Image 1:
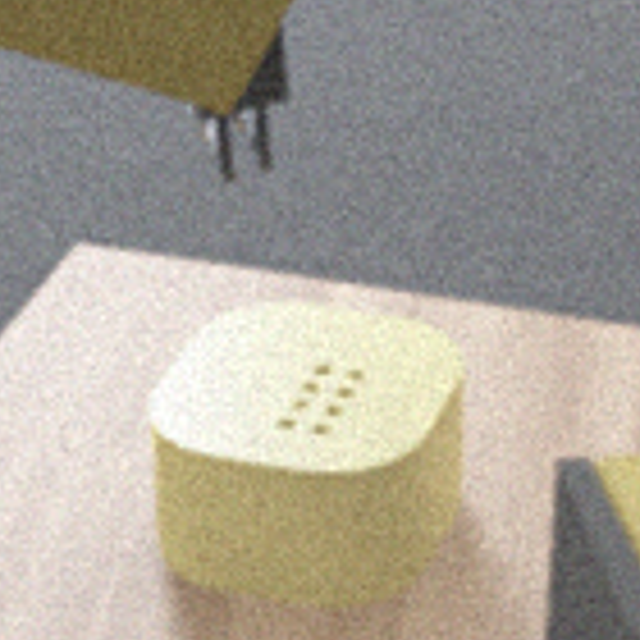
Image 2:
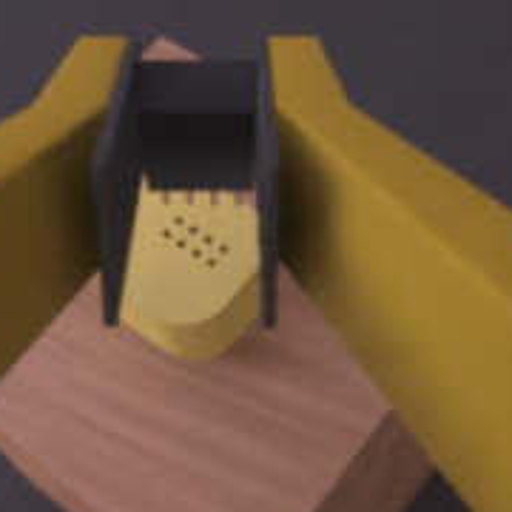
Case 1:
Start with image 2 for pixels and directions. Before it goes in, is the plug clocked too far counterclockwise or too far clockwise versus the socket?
counterclockwise

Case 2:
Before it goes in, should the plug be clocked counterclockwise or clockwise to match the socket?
clockwise

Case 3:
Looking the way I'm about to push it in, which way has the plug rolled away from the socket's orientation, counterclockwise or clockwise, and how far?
Counterclockwise, 38°.

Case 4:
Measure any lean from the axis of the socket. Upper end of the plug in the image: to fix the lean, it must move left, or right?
left

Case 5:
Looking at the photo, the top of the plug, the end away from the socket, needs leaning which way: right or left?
left

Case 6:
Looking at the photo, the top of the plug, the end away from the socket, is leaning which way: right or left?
right

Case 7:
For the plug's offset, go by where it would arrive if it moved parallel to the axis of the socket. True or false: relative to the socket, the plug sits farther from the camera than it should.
False

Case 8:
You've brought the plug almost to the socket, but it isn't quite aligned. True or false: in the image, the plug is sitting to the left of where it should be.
False

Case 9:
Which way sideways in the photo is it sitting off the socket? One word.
right

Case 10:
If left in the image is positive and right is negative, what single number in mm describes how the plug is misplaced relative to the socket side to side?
-3.2 mm

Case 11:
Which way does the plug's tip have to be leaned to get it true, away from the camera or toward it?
Toward
